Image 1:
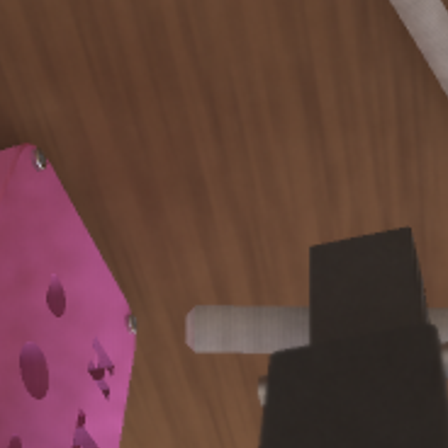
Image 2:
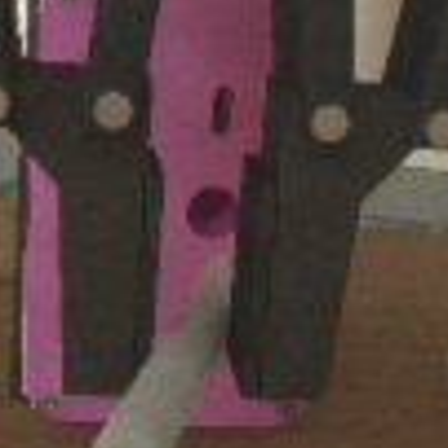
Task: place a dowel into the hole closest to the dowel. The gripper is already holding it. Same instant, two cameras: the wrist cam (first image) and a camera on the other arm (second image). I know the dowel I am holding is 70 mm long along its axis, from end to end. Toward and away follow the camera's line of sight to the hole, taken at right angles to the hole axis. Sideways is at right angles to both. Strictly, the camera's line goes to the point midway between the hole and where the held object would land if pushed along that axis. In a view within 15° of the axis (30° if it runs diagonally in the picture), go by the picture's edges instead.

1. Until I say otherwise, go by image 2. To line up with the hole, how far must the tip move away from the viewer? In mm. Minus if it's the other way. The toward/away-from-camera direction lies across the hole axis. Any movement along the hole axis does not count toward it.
-2.2

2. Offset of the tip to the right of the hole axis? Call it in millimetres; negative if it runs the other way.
-1.0

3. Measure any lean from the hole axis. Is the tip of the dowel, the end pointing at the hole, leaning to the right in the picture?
Yes

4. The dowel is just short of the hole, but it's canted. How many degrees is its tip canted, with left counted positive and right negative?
-17°
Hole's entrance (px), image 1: [34, 370]
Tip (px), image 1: [187, 329]
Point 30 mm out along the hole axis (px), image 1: [189, 339]
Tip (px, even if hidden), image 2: [233, 271]
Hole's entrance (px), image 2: [213, 212]
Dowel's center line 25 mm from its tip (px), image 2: [204, 324]
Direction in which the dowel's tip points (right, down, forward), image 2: [0.20, -0.19, 0.96]
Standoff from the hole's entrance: 29.4 mm
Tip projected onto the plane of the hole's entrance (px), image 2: [213, 224]
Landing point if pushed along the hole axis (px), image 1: [37, 360]
